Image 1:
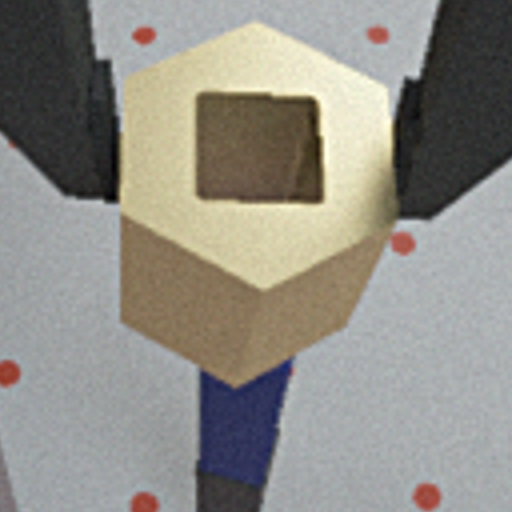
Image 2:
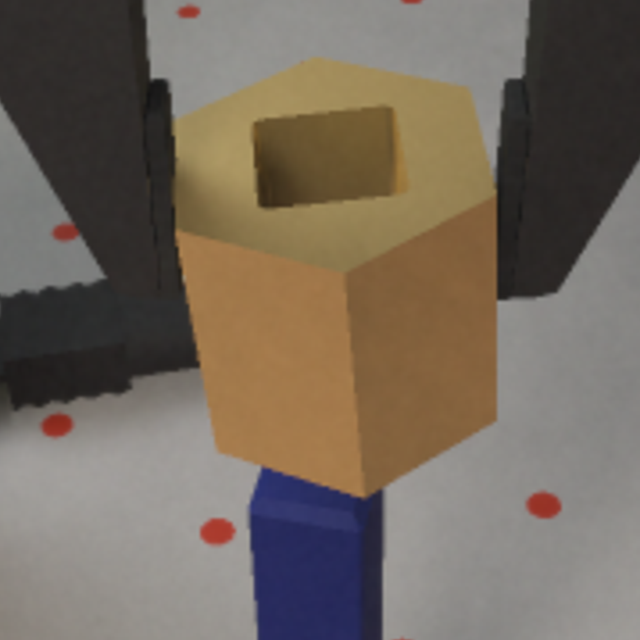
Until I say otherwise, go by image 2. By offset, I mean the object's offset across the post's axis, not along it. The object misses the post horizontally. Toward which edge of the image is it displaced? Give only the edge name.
right

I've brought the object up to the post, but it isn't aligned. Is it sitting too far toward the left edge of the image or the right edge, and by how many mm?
The right edge, 3.4 mm

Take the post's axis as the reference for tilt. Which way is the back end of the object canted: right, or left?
It's canted left.

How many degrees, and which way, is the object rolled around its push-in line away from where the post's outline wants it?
17° counterclockwise.

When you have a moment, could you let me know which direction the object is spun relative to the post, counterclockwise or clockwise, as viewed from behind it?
Counterclockwise

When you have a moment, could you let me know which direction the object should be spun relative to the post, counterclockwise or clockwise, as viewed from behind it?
Clockwise
